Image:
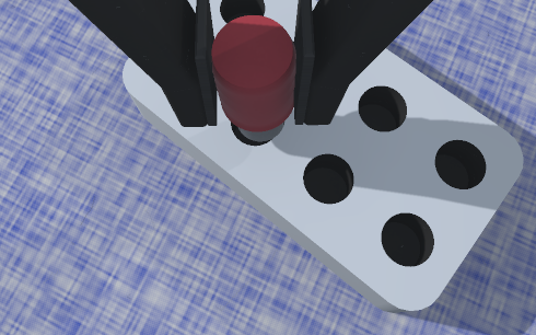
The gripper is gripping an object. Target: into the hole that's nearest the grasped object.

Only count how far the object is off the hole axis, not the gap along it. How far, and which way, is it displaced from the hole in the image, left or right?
1.7 mm right

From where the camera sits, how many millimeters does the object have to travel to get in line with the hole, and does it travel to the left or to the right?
1.7 mm, to the left

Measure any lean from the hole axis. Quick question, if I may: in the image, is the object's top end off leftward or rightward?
It is off 2° leftward.

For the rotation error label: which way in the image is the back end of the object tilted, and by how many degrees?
Left, 2°

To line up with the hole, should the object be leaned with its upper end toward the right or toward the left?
Its upper end should be leaned toward the right.

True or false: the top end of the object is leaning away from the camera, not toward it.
True

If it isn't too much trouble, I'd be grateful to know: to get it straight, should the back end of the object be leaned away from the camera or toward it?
Toward

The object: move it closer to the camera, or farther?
Farther
